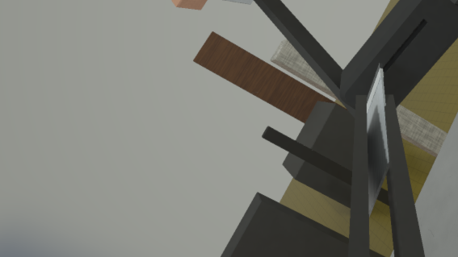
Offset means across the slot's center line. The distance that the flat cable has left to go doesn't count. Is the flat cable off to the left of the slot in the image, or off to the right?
It's off to the left.
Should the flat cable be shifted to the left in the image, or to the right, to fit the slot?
It should be shifted to the right.
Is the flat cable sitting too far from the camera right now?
Yes
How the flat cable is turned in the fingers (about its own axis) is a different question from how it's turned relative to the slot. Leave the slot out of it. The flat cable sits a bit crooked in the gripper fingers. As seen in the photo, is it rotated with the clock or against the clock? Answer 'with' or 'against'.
with
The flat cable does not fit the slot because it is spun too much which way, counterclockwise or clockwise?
counterclockwise
